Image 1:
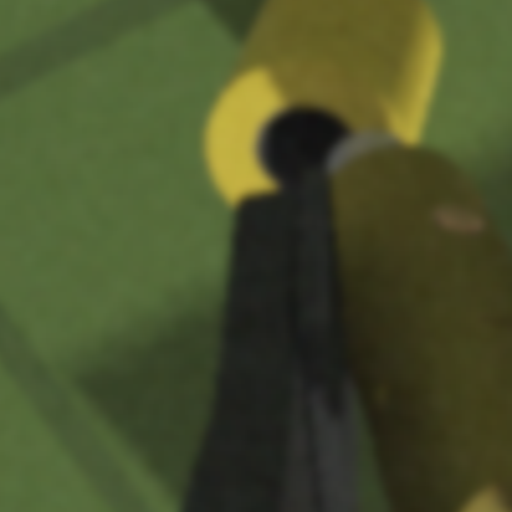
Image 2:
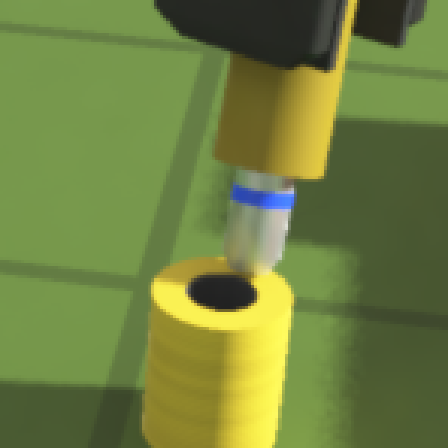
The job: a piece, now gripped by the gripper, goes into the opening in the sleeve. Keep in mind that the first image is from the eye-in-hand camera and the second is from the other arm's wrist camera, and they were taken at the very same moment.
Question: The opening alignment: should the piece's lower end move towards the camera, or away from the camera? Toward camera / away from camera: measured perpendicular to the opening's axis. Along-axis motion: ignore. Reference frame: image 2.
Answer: Towards
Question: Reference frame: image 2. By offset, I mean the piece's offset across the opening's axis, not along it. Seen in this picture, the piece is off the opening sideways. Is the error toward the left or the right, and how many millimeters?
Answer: Toward the right, 2 mm
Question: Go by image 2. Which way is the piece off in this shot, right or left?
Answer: It's off to the right.
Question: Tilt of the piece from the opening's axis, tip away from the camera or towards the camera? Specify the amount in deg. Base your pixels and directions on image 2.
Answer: 20° towards
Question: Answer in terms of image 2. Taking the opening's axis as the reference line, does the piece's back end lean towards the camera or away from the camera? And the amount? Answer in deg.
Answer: 20° away
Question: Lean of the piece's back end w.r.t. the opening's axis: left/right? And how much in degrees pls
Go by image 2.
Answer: 5° right
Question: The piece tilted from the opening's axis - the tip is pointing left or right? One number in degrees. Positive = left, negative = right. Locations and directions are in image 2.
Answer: +5
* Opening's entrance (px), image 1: (307, 152)
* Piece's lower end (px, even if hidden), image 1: (366, 161)
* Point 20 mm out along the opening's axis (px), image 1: (232, 352)
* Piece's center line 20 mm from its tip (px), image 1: (434, 316)
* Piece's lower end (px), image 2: (248, 270)
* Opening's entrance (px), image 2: (222, 292)
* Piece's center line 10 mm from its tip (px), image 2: (269, 156)
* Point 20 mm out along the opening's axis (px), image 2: (242, 79)
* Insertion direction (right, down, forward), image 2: [-0.04, 0.82, 0.57]
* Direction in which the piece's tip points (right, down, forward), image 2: [-0.15, 0.95, 0.27]
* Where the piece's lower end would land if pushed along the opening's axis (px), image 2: (247, 277)
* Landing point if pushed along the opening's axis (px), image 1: (368, 155)
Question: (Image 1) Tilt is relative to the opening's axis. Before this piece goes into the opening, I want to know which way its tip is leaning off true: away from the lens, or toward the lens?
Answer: Away from the lens
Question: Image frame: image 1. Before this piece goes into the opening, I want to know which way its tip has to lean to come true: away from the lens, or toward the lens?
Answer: Toward the lens
